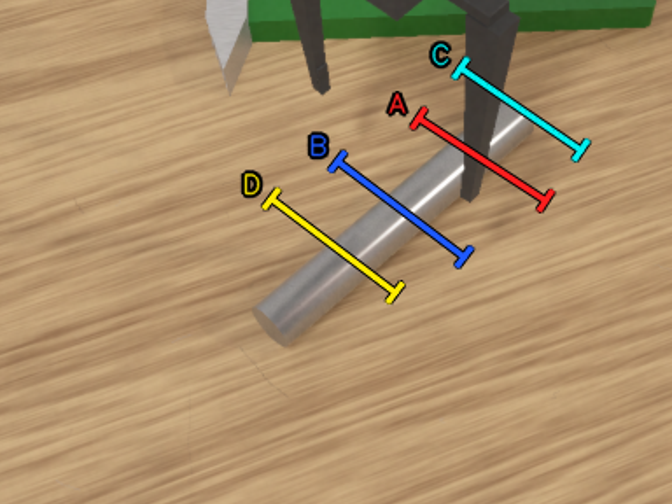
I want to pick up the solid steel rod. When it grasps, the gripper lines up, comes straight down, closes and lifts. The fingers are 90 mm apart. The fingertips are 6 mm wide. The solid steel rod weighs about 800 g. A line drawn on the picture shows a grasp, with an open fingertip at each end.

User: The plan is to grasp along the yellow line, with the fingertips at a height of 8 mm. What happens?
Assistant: It swings in the fingers, since they grip too far from its center of mass.
